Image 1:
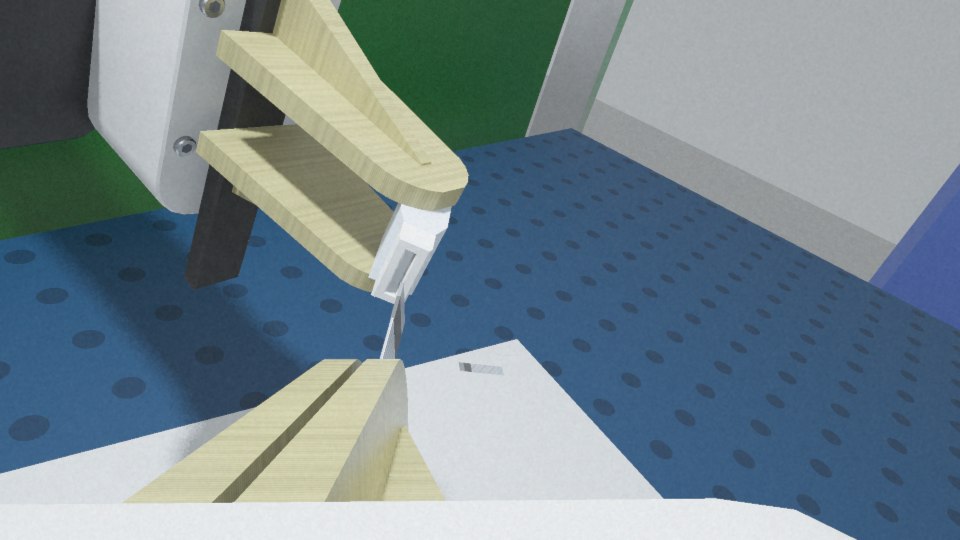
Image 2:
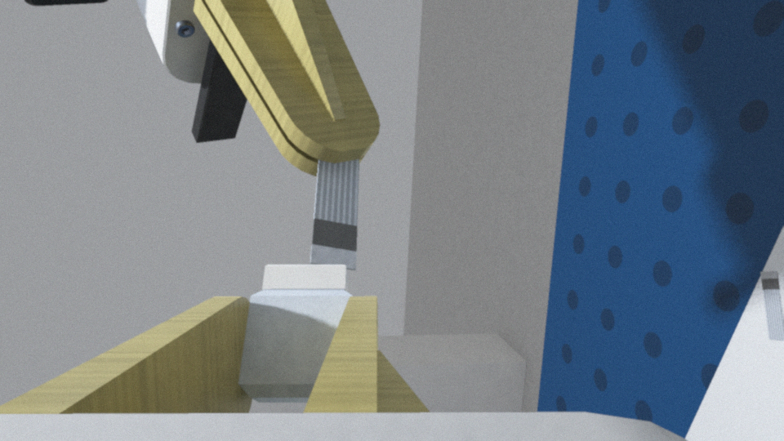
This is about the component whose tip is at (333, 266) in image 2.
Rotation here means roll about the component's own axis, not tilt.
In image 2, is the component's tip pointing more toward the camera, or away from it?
toward
